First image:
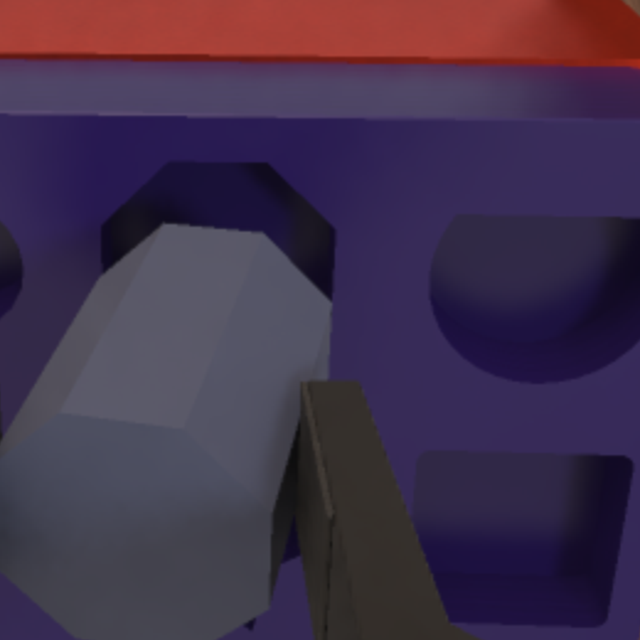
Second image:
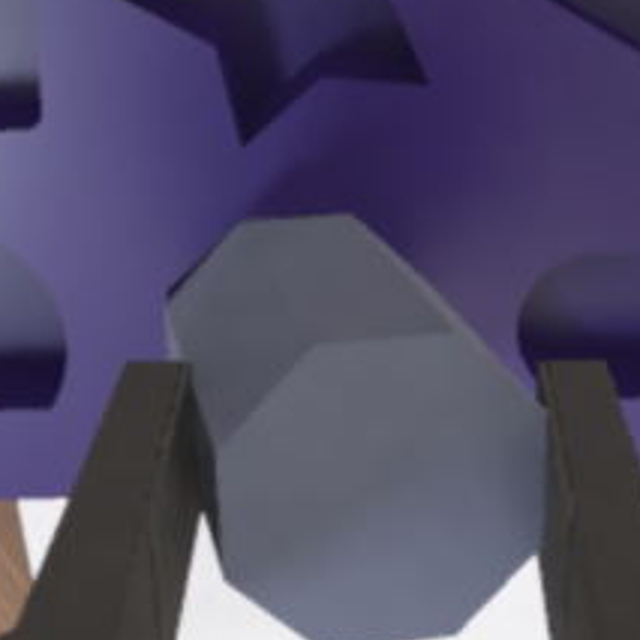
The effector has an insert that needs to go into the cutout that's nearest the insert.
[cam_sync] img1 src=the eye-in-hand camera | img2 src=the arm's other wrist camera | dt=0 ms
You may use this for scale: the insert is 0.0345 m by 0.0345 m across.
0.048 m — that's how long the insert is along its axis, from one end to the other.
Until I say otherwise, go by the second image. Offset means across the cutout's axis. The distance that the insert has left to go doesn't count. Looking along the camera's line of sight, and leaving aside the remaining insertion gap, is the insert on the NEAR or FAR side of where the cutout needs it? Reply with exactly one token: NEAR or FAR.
NEAR

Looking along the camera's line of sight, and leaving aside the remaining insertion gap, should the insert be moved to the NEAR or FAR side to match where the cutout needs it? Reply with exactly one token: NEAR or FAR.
FAR

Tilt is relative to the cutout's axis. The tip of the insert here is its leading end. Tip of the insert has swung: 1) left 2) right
1

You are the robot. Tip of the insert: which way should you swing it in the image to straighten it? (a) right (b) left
a

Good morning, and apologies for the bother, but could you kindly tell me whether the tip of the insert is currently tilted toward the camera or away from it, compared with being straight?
Away

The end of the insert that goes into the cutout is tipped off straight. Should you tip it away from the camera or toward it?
toward

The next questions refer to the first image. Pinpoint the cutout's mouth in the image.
(217, 272)

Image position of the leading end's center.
(213, 332)

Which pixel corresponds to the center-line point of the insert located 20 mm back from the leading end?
(181, 408)

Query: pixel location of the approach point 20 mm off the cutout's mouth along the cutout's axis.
(212, 330)

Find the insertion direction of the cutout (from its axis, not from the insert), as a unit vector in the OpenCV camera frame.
[0.06, -0.44, 0.90]

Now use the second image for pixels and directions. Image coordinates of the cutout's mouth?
(299, 336)

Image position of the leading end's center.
(300, 346)

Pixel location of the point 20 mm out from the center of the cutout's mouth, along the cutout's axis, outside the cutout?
(300, 401)

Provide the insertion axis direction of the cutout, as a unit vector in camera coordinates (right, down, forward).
[-0.06, -0.38, 0.92]

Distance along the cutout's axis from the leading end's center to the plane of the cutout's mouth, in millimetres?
12.4 mm

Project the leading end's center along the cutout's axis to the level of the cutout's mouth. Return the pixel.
(299, 309)

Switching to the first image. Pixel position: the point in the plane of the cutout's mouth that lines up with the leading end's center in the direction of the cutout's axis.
(215, 297)

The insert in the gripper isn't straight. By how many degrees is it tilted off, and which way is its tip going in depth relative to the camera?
6°, tip toward the camera

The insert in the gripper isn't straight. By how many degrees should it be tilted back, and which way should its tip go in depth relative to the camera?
6°, tip away from the camera
